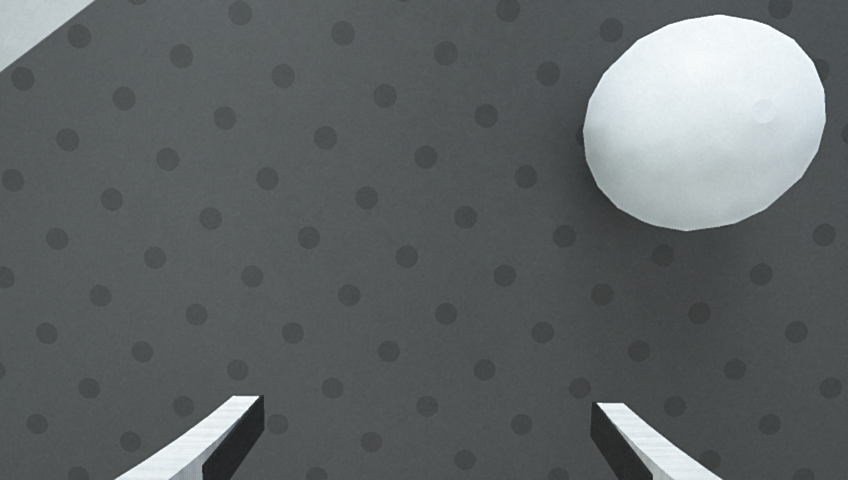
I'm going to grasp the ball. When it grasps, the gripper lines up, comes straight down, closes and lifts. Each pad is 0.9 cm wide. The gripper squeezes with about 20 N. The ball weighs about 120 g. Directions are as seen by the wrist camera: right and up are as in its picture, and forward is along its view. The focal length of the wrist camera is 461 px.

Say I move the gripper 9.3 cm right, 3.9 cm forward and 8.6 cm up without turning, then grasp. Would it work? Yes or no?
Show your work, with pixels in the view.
Open fingertips: (575, 118) and (823, 121)
Their height above the table: 4.6 cm
Way in: clear.
The fingers overlap it by 2.7 cm from their tips.
Width at the pads: 7.0 cm
Once gripped, the pads press on it about 10° from head-on.
Weight: about 120 g
Center of mass: (690, 128), 0.2 cm horizontally from the middle of where it's gripped
The pads can hold that.
Answer: Yes
